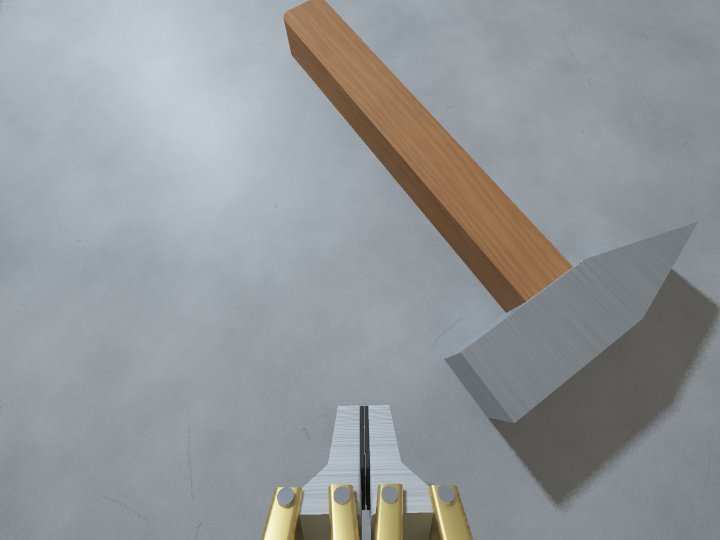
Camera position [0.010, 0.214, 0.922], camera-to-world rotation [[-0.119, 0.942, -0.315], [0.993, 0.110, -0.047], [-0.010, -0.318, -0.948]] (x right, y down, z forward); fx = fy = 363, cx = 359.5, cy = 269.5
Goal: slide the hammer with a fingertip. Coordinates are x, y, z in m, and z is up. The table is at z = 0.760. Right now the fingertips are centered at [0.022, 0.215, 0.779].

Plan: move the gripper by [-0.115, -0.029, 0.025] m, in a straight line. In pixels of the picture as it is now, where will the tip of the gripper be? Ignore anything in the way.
[326, 114]

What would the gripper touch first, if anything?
Nothing

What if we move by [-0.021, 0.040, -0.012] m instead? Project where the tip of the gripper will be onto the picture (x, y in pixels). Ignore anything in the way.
[467, 383]
